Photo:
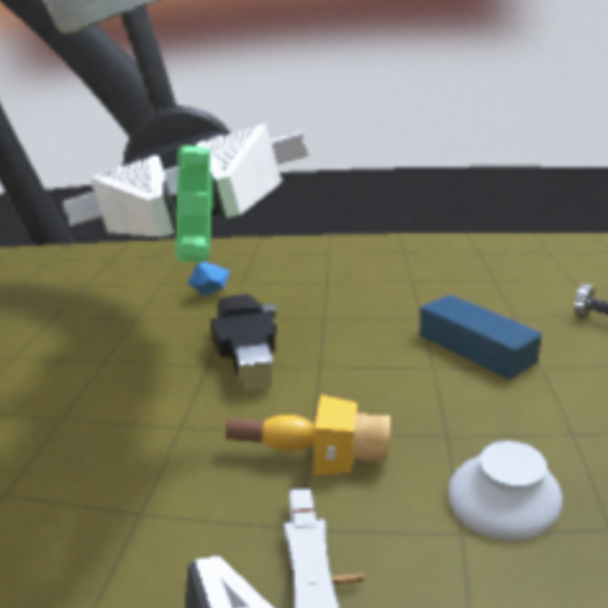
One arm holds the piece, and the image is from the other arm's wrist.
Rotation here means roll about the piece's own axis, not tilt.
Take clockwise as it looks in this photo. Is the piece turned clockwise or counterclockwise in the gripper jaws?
Clockwise
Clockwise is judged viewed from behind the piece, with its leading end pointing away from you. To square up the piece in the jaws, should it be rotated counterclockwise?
No
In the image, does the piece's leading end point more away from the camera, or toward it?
Toward
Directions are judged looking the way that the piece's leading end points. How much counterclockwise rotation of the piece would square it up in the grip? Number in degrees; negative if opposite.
-18.0
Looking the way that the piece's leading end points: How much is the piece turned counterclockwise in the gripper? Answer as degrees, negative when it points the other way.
18.0
